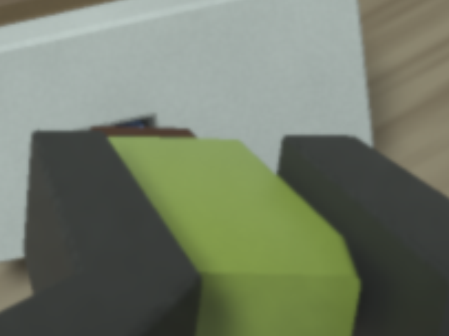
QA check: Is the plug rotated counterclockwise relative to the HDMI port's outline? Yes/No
No
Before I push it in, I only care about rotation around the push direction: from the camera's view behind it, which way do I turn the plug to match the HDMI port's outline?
Counterclockwise
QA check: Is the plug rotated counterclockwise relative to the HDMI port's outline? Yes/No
No
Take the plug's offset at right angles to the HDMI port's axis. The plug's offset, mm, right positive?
-2 mm
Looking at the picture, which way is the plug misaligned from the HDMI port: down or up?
Up
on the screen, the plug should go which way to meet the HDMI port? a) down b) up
a
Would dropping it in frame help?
Yes
